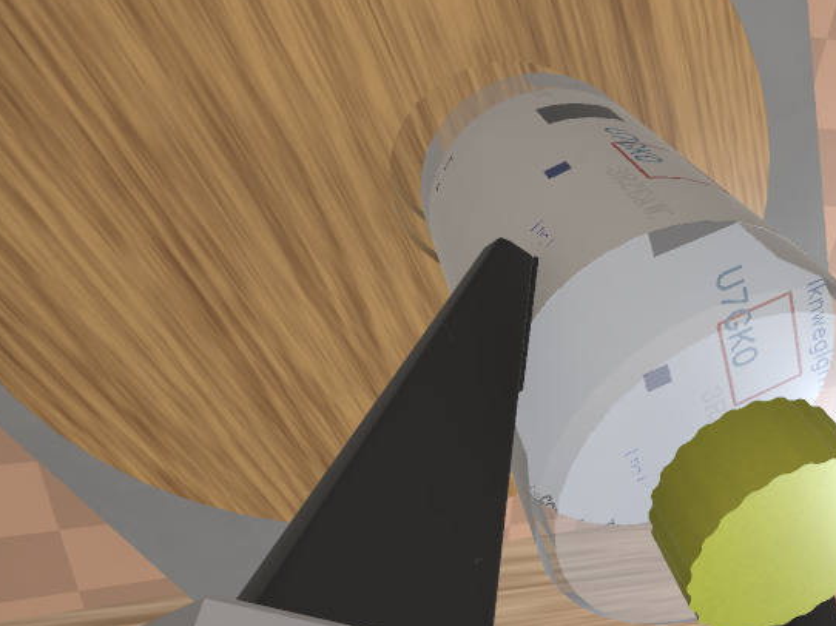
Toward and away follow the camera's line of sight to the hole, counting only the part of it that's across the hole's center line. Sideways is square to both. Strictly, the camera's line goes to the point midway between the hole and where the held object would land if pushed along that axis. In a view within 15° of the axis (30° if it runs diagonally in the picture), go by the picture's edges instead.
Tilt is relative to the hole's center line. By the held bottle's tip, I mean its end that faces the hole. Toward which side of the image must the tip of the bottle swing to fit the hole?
Right
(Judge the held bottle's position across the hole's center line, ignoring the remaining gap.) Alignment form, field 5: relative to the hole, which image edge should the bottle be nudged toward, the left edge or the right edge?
Left edge
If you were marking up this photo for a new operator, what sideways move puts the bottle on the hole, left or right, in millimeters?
Left, 4.9 mm
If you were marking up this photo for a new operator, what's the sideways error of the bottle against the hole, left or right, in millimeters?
Right, 4.9 mm
